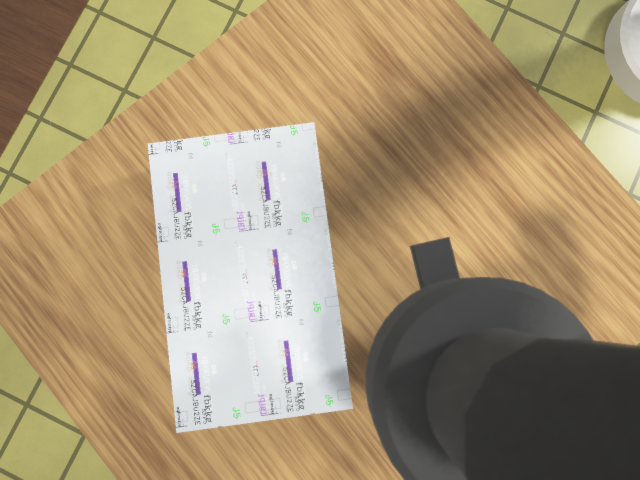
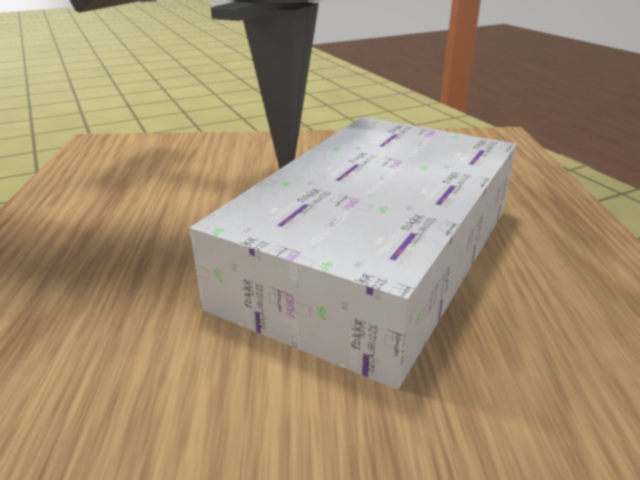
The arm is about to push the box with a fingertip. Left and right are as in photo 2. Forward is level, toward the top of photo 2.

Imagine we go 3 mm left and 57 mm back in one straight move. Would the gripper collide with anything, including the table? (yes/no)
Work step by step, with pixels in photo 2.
Path of the gripper's tip: (286, 170) to (276, 208)
Height above the table: 6 mm to 6 mm
Nothing is in the way.
Answer: no
